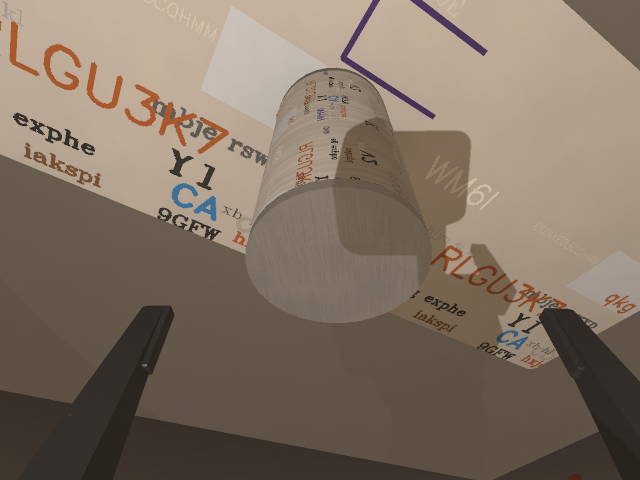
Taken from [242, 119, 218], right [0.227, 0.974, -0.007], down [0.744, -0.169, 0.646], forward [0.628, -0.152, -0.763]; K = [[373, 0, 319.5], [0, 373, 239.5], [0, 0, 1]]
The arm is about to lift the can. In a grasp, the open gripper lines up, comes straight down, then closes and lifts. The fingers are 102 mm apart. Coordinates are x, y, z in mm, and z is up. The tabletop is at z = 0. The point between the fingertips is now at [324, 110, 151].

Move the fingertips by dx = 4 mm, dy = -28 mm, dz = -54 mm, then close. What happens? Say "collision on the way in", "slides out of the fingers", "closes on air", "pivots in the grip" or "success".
collision on the way in
